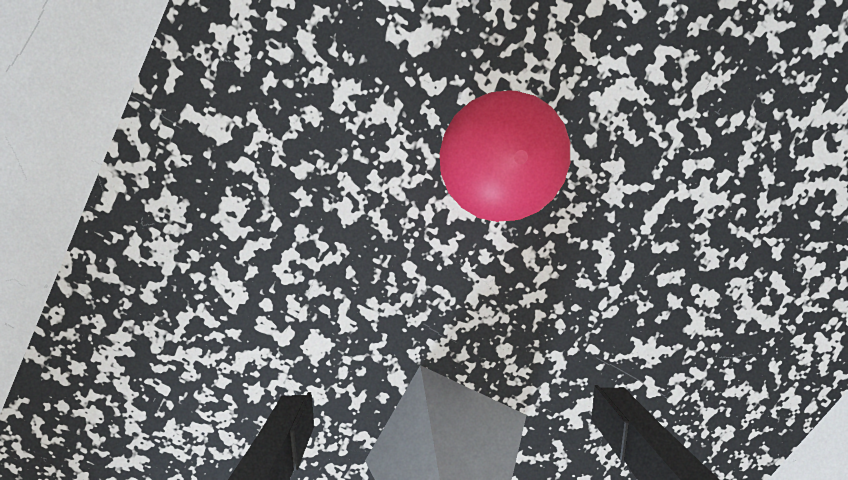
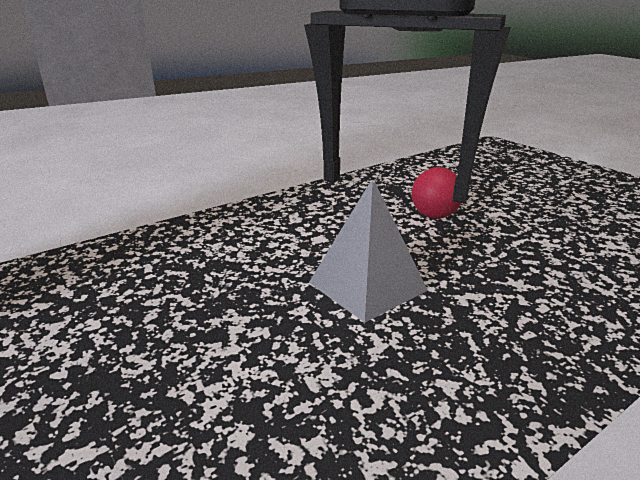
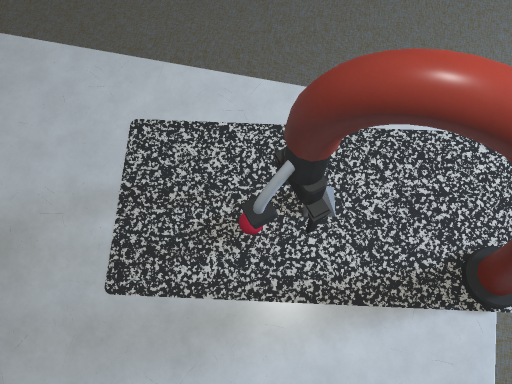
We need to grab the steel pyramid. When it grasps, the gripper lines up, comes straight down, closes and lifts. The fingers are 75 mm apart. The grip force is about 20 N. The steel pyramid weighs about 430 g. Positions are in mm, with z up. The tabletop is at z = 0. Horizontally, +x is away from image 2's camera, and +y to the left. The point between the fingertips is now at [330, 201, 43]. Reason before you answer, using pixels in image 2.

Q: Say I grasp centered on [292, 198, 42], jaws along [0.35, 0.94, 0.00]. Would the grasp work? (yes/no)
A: Open fingertips: [343, 207] and [476, 227]
Their height above the table: 42 mm
Way in: clear.
The fingers overlap it by 9 mm from their tips.
They meet a corner or a slope.
That's too steep for friction to hold.
Answer: no
